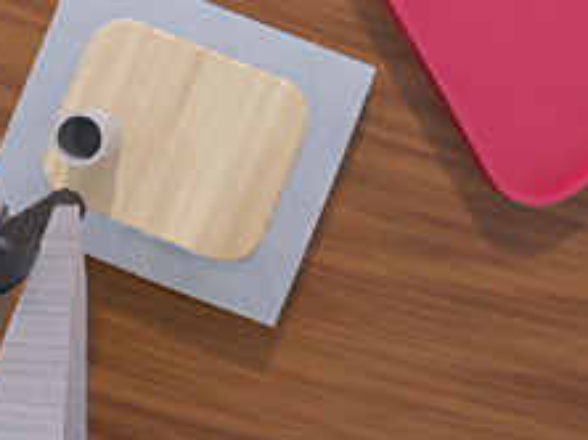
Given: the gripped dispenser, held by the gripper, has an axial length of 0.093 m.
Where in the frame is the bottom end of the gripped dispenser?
x=79, y=197

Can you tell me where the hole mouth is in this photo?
x=79, y=138

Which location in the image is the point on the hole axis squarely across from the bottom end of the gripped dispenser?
x=78, y=138

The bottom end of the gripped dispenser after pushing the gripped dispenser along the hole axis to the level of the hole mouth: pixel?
x=80, y=197

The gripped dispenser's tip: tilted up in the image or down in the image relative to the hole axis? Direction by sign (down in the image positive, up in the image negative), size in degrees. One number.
0

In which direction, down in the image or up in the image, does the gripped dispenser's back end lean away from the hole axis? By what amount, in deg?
0°

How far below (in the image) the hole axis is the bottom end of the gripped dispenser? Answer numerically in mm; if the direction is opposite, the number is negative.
13.9

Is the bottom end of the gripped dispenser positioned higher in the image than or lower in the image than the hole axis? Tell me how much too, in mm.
13.9 mm lower
